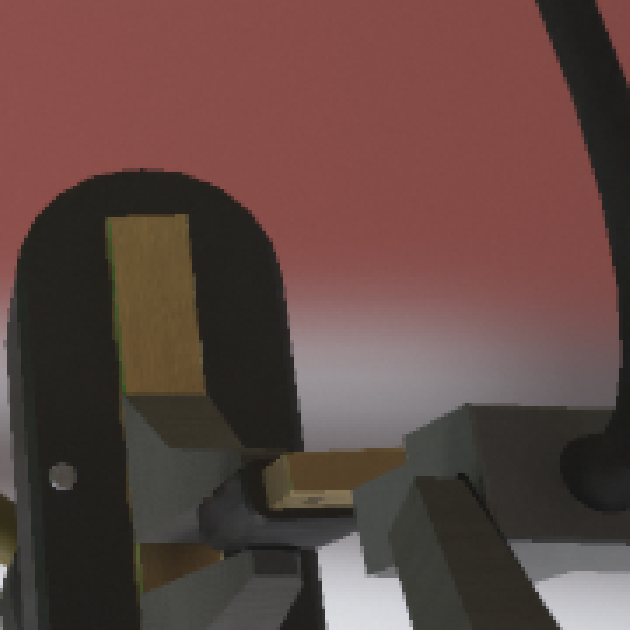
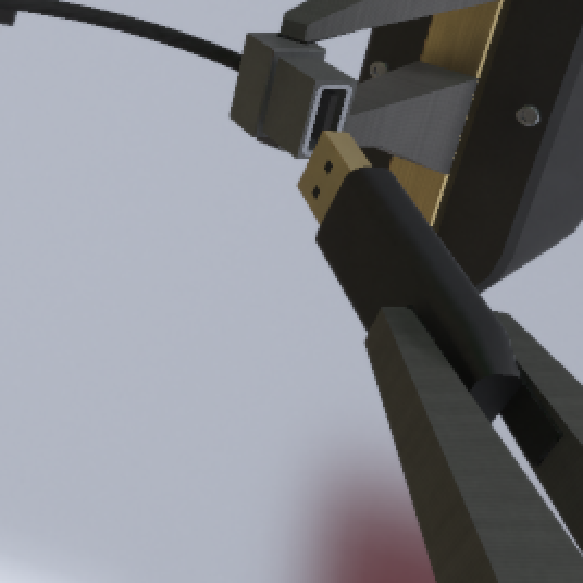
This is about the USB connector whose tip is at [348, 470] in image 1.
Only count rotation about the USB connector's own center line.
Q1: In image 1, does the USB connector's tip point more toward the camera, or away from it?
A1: Toward
